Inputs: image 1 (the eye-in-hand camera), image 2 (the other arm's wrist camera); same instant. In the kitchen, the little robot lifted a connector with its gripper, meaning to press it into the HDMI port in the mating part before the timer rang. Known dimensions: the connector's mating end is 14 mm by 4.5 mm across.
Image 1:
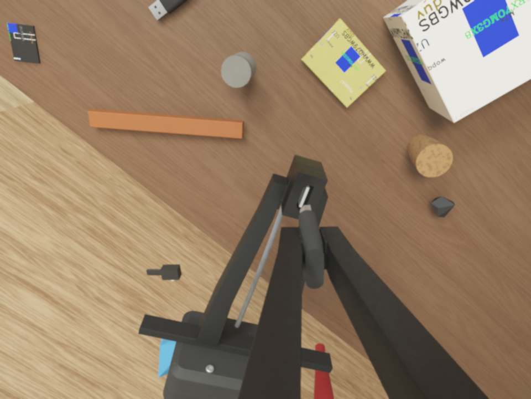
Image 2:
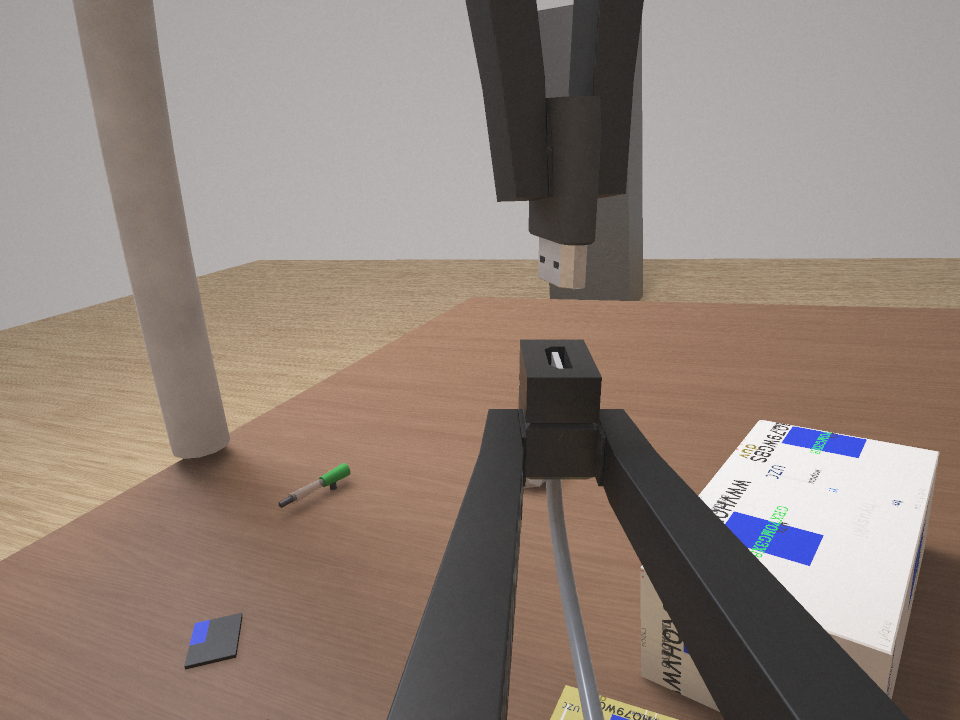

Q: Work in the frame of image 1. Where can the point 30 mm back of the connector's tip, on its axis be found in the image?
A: (313, 260)
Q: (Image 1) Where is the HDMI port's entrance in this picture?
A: (304, 198)
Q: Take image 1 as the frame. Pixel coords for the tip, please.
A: (305, 218)
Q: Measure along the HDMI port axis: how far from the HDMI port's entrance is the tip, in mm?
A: 16.8 mm
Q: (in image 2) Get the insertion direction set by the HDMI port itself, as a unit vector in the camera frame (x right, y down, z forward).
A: [0.00, 0.94, 0.34]
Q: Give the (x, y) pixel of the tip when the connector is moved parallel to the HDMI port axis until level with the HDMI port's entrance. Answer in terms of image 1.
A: (301, 200)
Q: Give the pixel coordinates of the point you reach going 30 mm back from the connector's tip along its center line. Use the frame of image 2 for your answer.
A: (564, 126)
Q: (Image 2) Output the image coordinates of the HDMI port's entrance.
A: (557, 356)
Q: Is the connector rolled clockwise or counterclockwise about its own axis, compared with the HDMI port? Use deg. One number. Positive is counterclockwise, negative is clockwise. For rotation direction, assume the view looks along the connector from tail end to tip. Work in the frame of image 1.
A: 21
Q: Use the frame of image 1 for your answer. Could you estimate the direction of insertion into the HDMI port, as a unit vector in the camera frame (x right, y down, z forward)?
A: [0.00, -0.47, 0.88]
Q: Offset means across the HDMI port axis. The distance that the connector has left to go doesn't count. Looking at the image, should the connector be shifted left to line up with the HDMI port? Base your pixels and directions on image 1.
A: No
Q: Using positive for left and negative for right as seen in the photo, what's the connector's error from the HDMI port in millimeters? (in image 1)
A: +1.4 mm
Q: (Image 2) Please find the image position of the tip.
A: (558, 282)
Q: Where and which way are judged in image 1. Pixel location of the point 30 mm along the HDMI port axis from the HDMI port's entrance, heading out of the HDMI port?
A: (311, 232)
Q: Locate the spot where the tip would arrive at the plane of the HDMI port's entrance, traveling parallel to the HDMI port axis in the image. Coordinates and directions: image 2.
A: (555, 359)
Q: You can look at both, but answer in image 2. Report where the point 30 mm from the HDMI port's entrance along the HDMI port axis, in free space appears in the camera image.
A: (563, 215)
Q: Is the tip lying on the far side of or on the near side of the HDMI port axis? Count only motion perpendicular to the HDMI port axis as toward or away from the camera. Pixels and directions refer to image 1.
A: far side
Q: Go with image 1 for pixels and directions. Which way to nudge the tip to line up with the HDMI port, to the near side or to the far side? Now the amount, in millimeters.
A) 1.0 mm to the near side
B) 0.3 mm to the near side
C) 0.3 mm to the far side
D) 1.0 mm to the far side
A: A
